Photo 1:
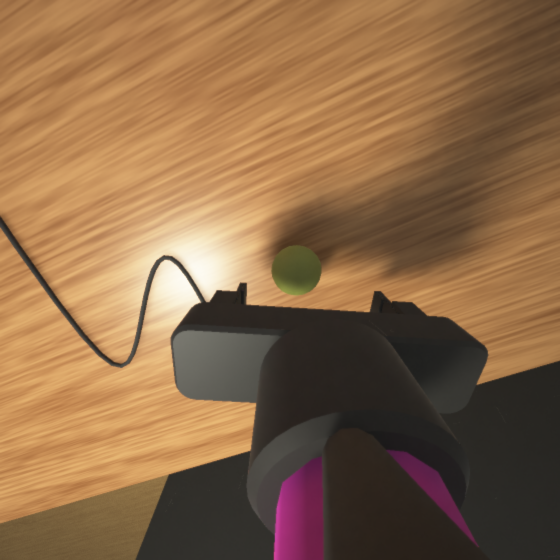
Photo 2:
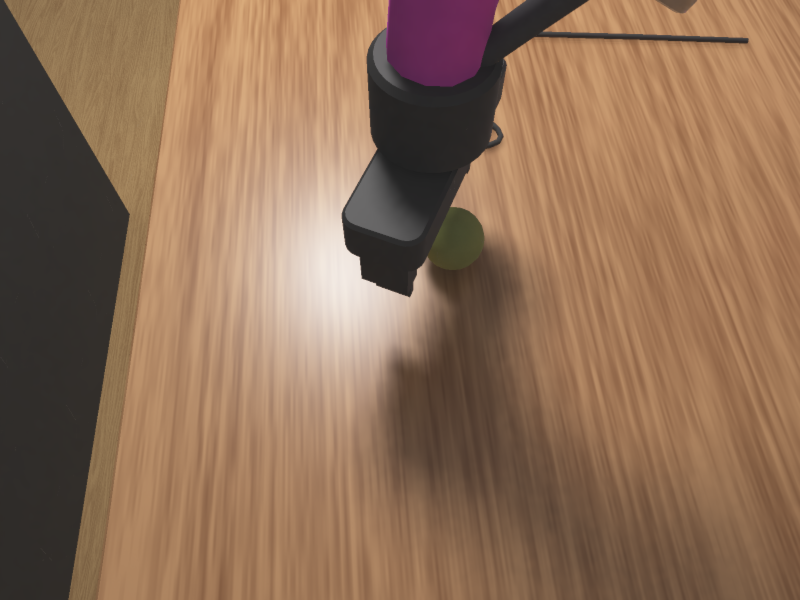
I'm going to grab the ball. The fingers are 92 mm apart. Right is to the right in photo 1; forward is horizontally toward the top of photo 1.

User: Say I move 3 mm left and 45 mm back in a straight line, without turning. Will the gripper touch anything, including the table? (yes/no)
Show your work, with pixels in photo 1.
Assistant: Path of the gripper's tip: (309, 299) to (302, 350)
Height above the table: 39 mm to 39 mm
Nothing is in the way.
Answer: no
